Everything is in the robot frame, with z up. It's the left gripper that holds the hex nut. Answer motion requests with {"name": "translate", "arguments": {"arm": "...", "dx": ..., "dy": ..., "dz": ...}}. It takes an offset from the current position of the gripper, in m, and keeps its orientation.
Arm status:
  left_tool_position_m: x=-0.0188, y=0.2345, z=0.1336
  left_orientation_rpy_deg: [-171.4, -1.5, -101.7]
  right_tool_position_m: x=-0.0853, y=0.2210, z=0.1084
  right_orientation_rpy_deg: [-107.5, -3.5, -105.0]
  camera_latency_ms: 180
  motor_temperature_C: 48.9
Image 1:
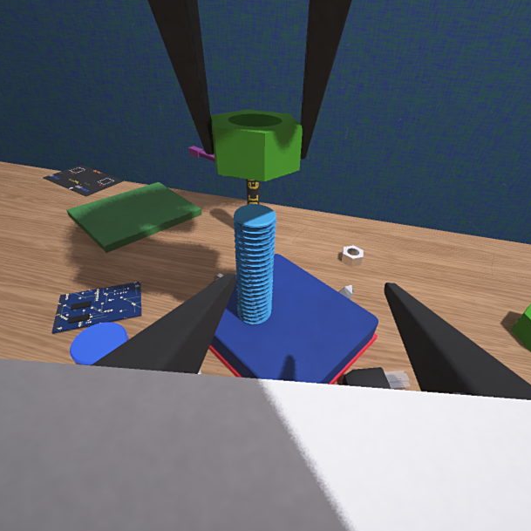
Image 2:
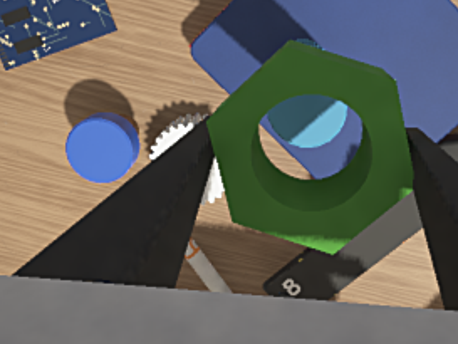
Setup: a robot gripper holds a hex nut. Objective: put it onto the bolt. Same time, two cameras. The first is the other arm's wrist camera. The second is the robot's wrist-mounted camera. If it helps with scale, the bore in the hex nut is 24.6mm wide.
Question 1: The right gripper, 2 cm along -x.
{"name": "translate", "arguments": {"arm": "right", "dx": -0.0200, "dy": 0.0000, "dz": 0.0000}}
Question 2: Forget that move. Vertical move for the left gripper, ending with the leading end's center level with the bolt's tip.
{"name": "translate", "arguments": {"arm": "left", "dx": 0.0000, "dy": 0.0000, "dz": -0.0267}}
